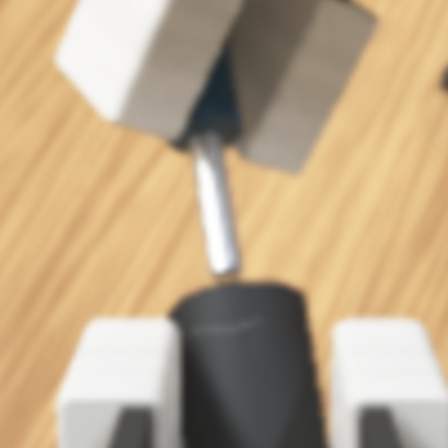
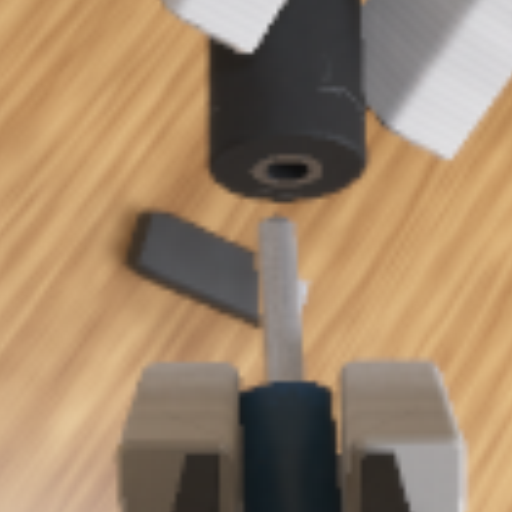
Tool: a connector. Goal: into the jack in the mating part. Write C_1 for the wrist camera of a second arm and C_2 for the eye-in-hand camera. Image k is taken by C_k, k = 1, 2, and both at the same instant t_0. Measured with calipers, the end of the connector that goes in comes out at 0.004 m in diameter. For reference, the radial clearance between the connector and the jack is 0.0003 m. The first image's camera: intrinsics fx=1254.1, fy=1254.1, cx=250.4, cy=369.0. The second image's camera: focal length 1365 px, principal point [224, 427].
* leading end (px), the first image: [228, 279]
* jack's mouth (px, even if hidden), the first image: [236, 306]
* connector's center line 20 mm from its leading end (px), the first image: [202, 121]
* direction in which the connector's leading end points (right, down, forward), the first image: [0.16, 0.94, -0.29]
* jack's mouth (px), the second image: [287, 170]
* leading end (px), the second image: [274, 221]
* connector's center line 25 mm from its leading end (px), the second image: [289, 466]
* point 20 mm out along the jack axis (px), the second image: [292, 364]
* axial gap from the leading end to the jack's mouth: 0.44 cm
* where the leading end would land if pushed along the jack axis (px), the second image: [273, 181]
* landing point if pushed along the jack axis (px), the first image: [233, 315]
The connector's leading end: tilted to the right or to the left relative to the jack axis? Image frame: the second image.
left
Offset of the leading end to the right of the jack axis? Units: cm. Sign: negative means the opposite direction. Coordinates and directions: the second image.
-0.14
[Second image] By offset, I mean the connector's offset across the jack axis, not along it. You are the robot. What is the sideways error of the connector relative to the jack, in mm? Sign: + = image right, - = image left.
-1.4 mm
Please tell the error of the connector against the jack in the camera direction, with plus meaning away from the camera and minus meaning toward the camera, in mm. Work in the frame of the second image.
+2.3 mm
